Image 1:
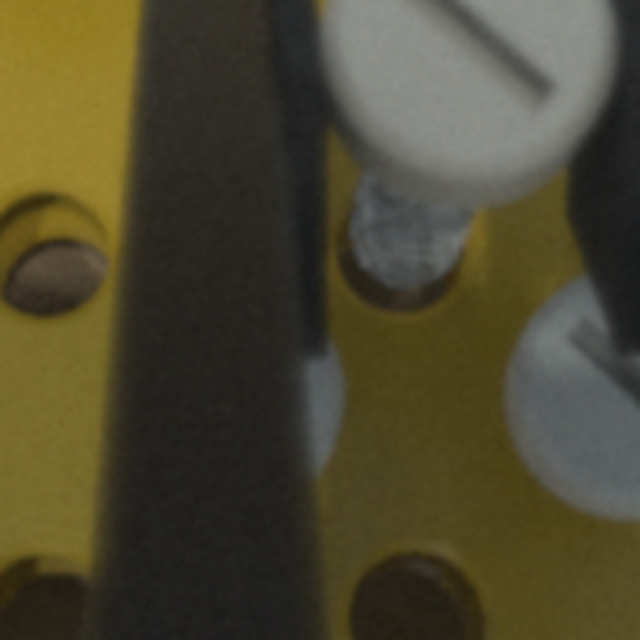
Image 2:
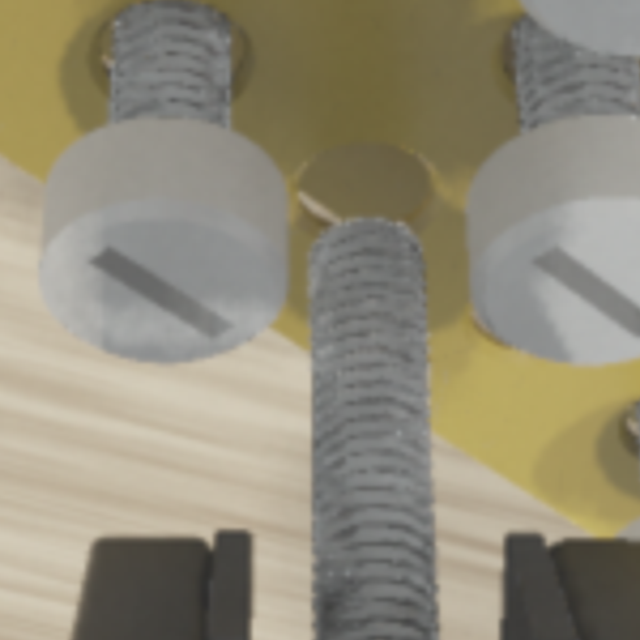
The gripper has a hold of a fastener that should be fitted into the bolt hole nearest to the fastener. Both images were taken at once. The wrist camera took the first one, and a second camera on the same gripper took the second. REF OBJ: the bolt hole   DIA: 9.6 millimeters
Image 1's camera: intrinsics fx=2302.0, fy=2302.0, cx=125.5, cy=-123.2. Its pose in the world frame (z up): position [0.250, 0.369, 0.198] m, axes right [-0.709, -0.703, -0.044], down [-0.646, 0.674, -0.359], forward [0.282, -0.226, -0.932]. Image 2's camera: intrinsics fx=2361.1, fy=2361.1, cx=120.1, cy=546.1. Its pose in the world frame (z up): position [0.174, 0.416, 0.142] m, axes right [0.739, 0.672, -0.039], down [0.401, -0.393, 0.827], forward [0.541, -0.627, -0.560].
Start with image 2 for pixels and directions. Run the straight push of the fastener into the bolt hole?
Yes. It's lined up and straight, so guide it straight in.
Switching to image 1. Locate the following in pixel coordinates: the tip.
(405, 234)
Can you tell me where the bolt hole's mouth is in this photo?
(400, 247)
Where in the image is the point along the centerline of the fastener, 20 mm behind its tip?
(426, 166)
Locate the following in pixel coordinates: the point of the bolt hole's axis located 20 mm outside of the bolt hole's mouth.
(420, 183)
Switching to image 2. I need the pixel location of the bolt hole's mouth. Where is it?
(365, 197)
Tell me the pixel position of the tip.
(366, 253)
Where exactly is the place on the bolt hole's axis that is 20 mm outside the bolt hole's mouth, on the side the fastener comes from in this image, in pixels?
(370, 426)
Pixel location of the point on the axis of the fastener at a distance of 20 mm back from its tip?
(372, 491)
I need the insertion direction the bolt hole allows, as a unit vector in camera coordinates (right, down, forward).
[0.04, -0.83, 0.56]
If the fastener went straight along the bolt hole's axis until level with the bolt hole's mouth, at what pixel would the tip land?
(365, 195)
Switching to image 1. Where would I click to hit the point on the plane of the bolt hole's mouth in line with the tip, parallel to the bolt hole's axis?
(400, 249)
